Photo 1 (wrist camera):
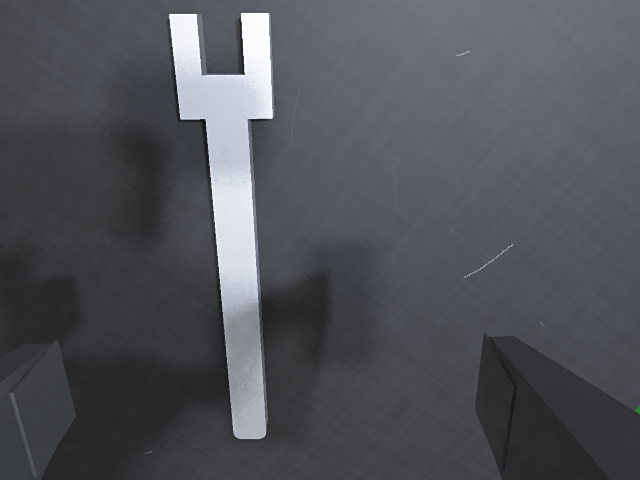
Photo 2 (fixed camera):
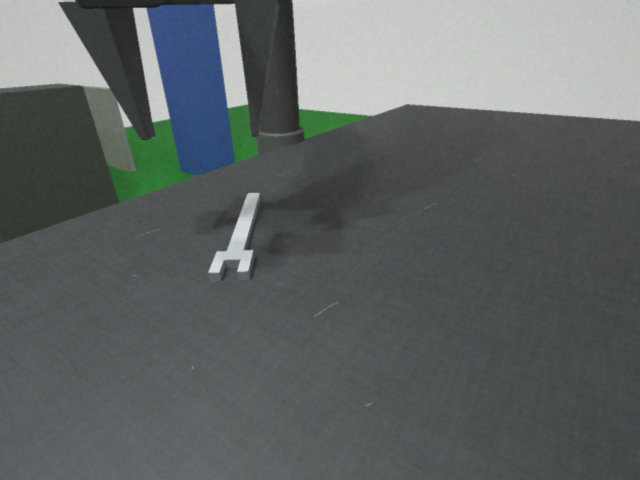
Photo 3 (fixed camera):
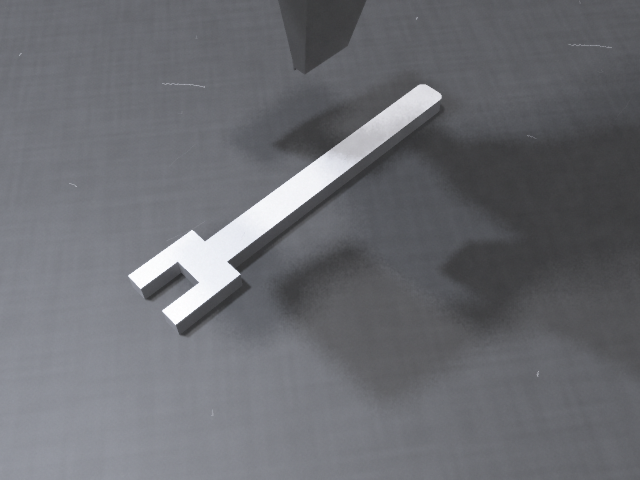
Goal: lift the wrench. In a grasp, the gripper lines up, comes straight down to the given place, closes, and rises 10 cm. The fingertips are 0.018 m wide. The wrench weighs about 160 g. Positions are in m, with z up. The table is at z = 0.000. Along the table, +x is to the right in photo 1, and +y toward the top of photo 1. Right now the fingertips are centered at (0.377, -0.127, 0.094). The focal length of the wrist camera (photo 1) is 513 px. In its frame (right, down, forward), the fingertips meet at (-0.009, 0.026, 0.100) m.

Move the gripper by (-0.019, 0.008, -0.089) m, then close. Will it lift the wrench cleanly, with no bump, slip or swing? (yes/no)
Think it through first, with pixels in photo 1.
Open fingertips: (123, 202) and (352, 199)
Their height above the table: 0.005 m
Way in: clear.
The fingers overlap it by 0.003 m from their tips.
Width at the pads: 0.013 m
Once gripped, the pads press on it head-on.
Weight: about 160 g
Center of mass: (237, 237), 0.014 m horizontally from the middle of where it's gripped
The pads can hold that.
Answer: yes
